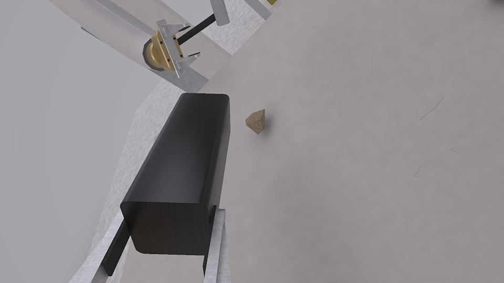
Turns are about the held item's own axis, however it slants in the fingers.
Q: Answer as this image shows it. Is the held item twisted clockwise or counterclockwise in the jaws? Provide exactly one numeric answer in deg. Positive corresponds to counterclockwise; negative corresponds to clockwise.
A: 0

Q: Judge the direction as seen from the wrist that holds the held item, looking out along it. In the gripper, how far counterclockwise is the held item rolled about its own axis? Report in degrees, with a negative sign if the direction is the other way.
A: 0

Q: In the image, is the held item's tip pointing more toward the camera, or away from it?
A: away
